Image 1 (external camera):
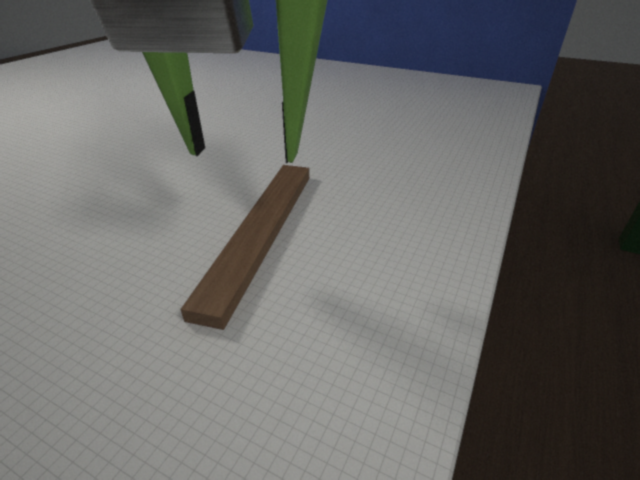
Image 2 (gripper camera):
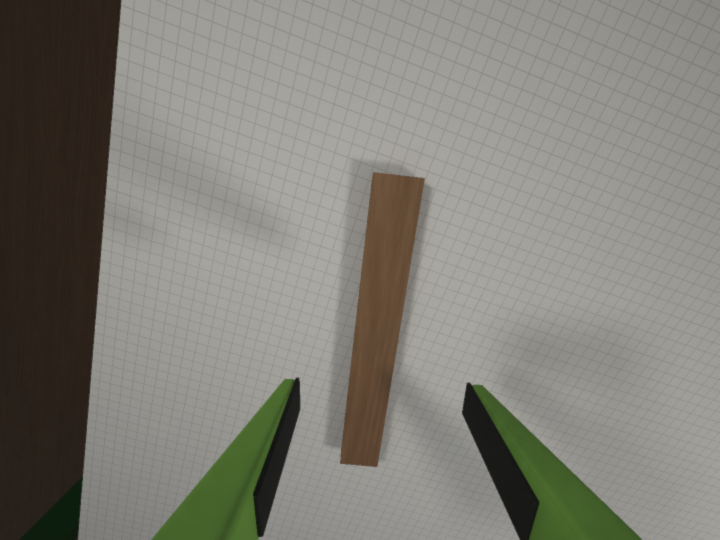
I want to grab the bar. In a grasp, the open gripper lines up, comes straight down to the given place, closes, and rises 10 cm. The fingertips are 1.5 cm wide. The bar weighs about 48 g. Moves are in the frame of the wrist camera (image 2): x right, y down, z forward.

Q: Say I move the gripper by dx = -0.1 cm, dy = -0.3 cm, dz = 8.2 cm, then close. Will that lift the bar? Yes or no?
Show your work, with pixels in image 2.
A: Open fingertips: (324, 333) and (416, 336)
Their height above the table: 0.5 cm
Way in: clear.
The fingers overlap it by 0.8 cm from their tips.
Width at the pads: 3.0 cm
Once gripped, the pads press on it head-on.
Weight: about 48 g
Center of mass: (375, 338), 0.2 cm horizontally from the middle of where it's gripped
The pads can hold that.
Answer: Yes
